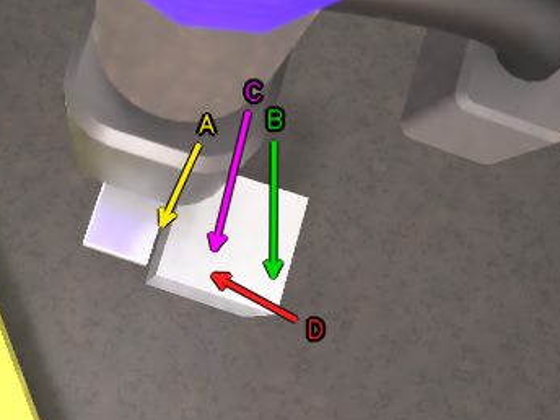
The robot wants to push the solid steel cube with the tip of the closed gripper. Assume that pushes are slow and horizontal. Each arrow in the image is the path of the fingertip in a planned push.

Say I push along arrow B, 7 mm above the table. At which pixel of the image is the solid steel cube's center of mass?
(219, 244)

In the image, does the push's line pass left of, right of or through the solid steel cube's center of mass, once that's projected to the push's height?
Right of it

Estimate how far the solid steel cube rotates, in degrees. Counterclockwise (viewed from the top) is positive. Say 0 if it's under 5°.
-48
